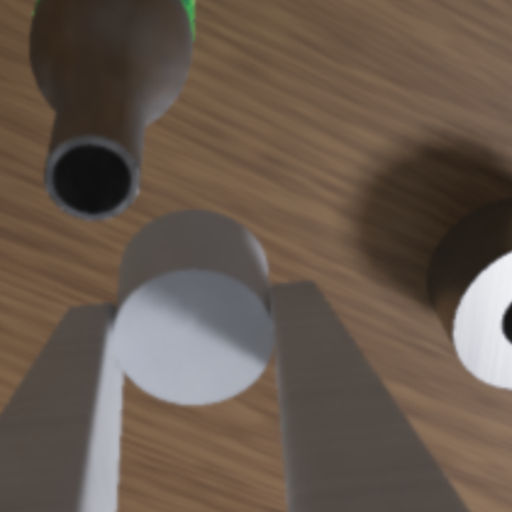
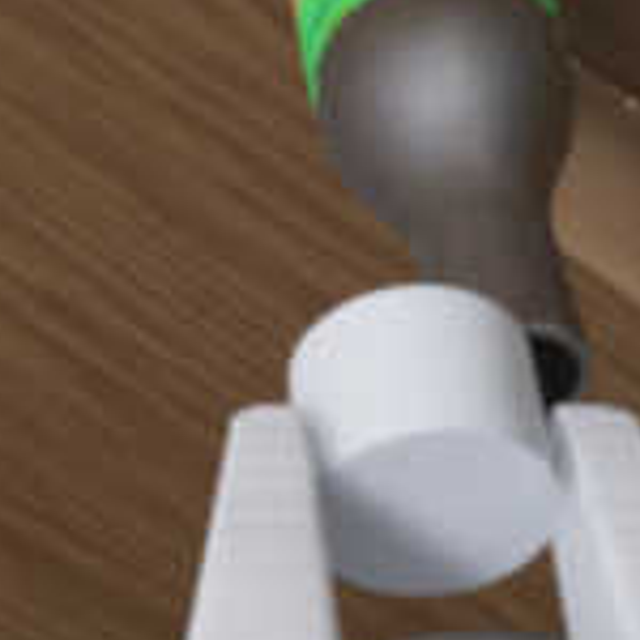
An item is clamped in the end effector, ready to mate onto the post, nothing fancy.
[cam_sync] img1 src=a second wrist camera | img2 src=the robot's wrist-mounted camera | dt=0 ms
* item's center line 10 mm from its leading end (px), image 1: [193, 321]
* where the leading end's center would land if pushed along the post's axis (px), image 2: [391, 292]
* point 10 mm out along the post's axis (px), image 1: [85, 225]
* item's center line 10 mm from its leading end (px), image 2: [426, 476]
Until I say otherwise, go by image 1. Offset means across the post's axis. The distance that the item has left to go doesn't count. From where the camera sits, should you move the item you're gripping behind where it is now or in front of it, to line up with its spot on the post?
In front
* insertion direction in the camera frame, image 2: [-0.02, -0.66, 0.75]
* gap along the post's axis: 8.2 mm
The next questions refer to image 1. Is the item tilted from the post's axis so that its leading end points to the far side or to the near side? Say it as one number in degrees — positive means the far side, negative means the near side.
3
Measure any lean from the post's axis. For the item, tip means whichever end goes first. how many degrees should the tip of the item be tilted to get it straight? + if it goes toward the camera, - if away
+3°
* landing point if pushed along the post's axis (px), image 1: [194, 235]
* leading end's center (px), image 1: [193, 274]
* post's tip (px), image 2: [520, 380]
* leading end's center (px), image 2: [408, 369]
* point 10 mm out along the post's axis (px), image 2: [545, 475]
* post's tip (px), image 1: [91, 179]
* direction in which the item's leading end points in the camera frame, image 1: [0.00, -0.55, 0.83]
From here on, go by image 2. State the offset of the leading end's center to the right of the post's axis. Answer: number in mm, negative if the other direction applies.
-7.5
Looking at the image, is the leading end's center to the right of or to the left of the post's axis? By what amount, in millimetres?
left, 7.5 mm
